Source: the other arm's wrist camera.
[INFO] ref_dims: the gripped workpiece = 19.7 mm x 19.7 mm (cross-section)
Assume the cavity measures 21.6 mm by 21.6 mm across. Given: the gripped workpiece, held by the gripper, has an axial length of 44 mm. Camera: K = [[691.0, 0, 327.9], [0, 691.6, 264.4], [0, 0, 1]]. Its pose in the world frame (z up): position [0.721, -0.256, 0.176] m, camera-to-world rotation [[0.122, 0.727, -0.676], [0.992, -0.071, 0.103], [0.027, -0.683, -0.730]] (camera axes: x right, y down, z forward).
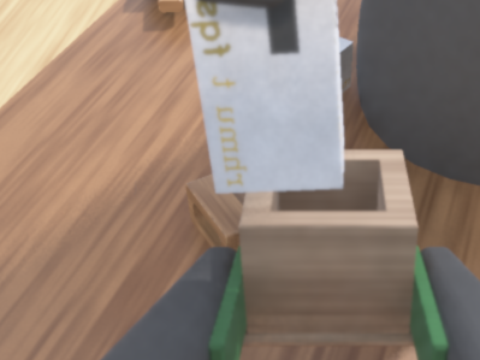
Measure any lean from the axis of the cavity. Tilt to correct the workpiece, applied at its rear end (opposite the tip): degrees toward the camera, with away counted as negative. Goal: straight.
3°

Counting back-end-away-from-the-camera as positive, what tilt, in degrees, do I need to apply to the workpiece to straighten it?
-3 degrees

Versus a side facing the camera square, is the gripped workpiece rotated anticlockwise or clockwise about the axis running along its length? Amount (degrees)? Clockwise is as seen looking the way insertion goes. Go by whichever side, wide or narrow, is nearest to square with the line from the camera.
7° clockwise

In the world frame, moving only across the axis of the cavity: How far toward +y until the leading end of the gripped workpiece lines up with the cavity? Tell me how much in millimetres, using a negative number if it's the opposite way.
9.5
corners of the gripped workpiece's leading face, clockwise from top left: (234, 145), (343, 140), (342, 188), (215, 193)

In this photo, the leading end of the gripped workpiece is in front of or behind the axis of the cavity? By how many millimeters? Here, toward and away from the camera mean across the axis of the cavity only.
17.3 mm in front

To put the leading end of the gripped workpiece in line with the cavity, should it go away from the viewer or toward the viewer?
away
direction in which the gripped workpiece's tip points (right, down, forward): [0.06, 0.85, 0.53]

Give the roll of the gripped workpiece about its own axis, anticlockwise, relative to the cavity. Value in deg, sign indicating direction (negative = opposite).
-2
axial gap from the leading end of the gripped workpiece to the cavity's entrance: 12.8 mm
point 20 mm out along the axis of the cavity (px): (328, 85)

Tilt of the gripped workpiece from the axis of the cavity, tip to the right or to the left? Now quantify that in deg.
3° right

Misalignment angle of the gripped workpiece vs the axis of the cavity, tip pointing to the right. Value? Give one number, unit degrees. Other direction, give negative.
3

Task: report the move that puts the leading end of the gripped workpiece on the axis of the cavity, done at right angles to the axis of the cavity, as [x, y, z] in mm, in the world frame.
[-16.1, 9.5, -3.6]

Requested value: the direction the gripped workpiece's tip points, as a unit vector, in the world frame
[0.27, 0.05, -0.96]
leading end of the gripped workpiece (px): (284, 164)
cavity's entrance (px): (328, 183)
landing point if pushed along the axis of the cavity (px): (286, 230)
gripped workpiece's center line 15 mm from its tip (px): (275, 75)
